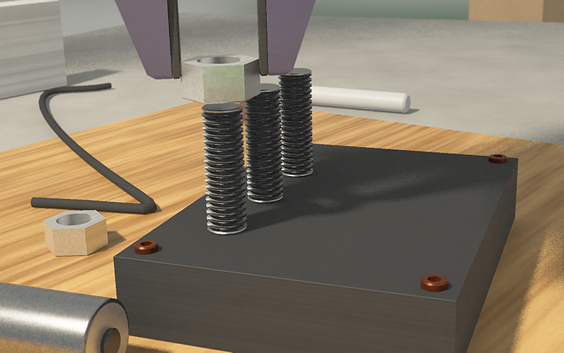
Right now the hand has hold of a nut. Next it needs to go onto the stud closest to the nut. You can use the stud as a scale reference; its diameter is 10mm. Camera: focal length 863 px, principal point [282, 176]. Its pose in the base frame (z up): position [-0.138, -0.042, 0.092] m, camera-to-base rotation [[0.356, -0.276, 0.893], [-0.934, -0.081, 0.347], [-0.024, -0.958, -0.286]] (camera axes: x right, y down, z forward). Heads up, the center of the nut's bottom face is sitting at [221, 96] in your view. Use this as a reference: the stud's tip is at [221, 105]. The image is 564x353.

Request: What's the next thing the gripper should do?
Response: It's lined up and straight, so slide it straight on.

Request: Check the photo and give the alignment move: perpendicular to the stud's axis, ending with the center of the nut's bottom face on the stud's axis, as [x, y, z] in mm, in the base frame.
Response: [0.0, 0.0, 0.0]

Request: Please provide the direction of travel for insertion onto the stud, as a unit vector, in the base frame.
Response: [0.00, 0.00, -1.00]

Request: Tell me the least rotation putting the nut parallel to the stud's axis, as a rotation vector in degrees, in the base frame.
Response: [0, 0, 0]
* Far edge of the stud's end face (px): [221, 101]
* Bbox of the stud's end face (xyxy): [201, 101, 242, 110]
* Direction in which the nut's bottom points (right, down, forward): [0.02, 0.96, 0.29]
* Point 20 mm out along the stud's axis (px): [218, 19]
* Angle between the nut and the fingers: 0 degrees
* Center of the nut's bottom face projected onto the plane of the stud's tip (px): [221, 105]
